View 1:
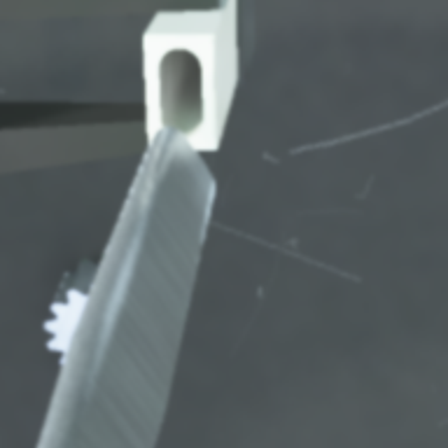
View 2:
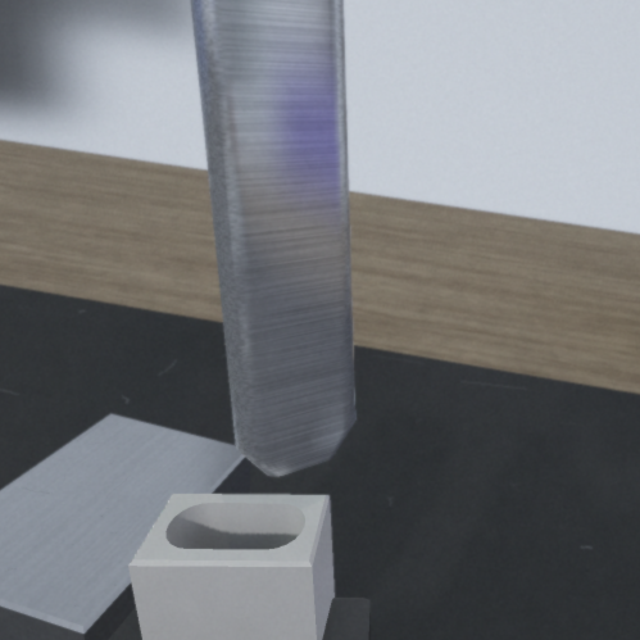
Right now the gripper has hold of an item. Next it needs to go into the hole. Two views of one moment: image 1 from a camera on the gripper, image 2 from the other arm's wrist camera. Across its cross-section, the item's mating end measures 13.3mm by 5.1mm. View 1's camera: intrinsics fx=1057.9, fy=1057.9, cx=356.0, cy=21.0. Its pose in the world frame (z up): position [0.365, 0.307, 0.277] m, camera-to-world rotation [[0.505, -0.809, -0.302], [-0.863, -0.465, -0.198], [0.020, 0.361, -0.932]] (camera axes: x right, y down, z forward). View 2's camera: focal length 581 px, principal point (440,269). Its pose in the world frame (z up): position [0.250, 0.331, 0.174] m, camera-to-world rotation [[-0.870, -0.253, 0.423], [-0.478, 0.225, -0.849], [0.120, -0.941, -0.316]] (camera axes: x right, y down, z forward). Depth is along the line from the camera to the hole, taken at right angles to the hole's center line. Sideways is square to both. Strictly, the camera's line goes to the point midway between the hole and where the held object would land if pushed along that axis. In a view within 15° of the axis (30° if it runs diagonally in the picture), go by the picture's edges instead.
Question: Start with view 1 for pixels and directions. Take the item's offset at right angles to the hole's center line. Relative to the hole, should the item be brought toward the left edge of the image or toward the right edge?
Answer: It should be brought toward the left edge.
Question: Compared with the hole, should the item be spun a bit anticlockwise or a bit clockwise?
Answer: clockwise
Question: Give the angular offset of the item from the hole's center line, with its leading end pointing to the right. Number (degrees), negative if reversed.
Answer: -0.8
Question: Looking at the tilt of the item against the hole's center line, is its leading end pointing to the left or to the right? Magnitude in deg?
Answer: 0.8° left
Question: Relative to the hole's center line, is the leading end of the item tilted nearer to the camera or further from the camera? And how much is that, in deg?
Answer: 0.4° further
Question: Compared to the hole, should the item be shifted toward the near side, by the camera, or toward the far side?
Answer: Toward the near side, 6 mm.
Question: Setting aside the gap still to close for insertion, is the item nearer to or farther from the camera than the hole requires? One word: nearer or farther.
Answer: farther
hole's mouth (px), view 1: (181,93)
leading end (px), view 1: (186,153)
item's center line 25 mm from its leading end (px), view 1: (164,227)
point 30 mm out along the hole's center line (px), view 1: (149,169)
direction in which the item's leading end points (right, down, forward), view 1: [-0.04, -0.27, 0.96]
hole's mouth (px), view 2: (236,525)
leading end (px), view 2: (300,460)
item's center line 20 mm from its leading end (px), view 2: (289,294)
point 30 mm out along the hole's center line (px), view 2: (208,276)
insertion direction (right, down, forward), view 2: [-0.02, 0.95, 0.32]
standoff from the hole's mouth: 7 mm
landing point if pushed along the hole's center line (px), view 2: (303,514)
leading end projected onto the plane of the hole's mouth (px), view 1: (193,135)
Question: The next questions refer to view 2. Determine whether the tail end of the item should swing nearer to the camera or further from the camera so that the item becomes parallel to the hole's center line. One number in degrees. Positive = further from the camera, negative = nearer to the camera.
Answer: -0.9
